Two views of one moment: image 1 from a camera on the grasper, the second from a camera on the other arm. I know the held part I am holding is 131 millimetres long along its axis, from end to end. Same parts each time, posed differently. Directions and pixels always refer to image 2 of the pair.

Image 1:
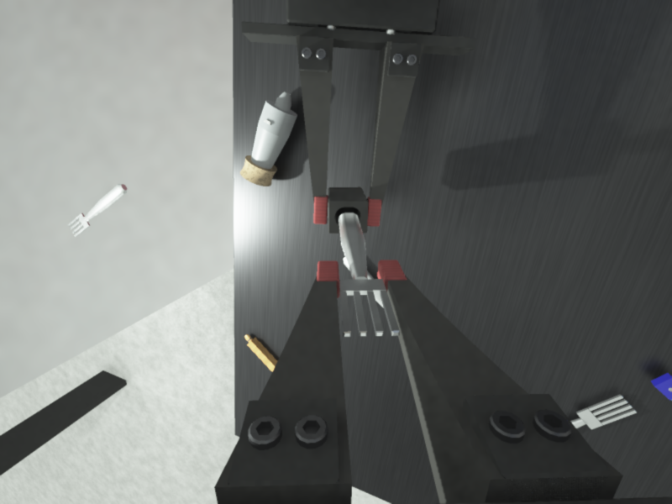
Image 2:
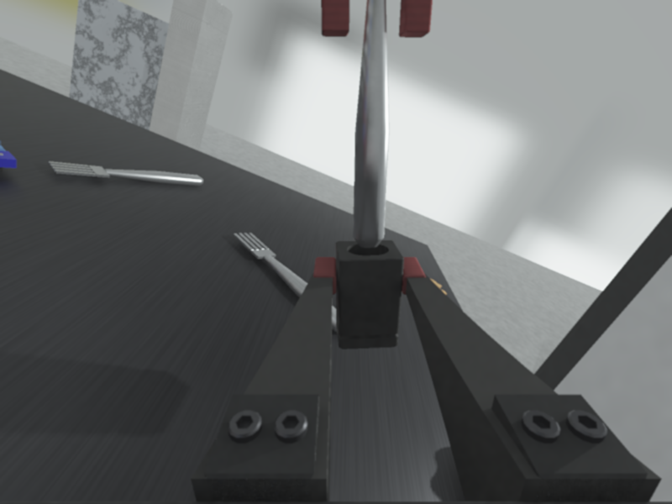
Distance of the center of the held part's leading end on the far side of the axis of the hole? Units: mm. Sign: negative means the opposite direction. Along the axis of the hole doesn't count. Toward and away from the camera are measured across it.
0
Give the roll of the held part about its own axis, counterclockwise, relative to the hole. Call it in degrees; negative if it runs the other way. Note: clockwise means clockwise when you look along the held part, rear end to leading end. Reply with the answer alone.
0
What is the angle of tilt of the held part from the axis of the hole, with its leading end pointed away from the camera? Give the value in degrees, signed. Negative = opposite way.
0
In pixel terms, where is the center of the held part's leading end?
(368, 245)

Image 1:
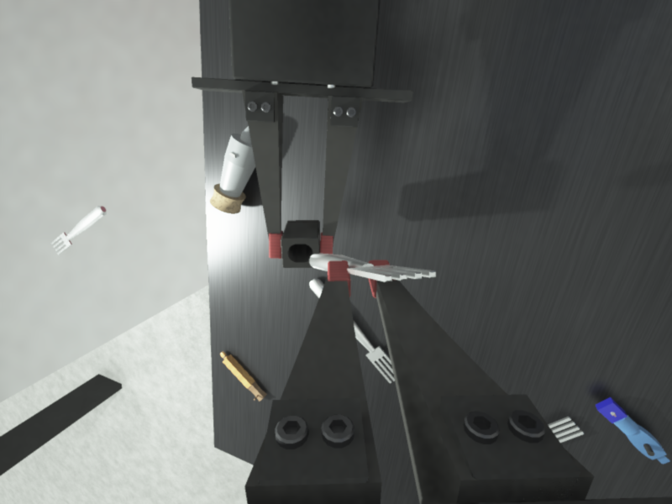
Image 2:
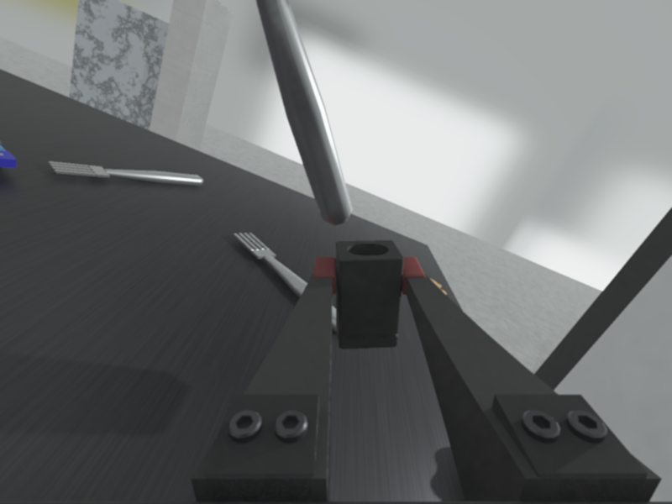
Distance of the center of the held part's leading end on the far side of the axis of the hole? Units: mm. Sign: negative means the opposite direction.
-1
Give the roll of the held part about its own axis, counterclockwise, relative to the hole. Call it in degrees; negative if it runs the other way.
0
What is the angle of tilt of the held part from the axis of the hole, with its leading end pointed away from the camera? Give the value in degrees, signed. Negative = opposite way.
23
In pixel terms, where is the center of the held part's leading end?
(338, 220)

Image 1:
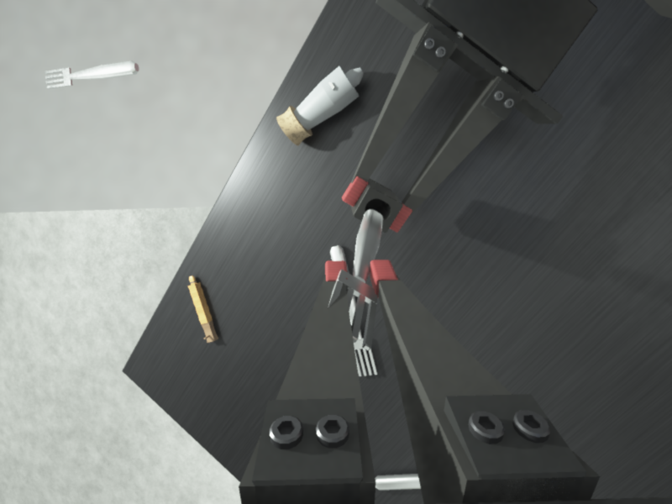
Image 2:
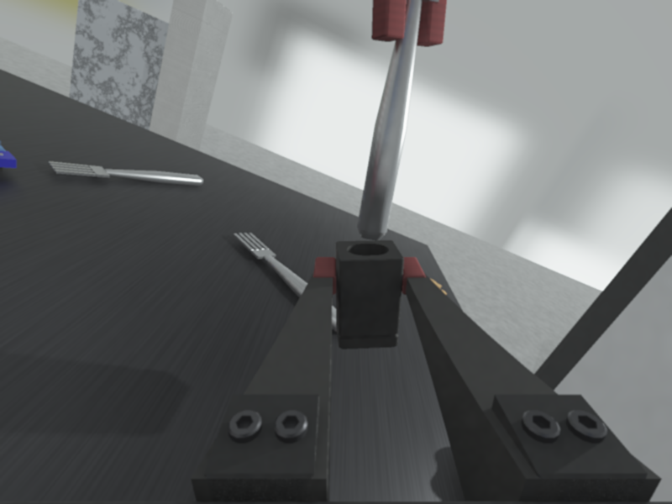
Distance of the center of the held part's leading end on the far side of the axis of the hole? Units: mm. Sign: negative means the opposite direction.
4
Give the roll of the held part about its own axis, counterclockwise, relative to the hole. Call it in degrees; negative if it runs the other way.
-3
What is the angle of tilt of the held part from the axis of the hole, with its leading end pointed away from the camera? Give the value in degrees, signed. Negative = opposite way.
-8
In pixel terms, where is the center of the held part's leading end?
(370, 238)
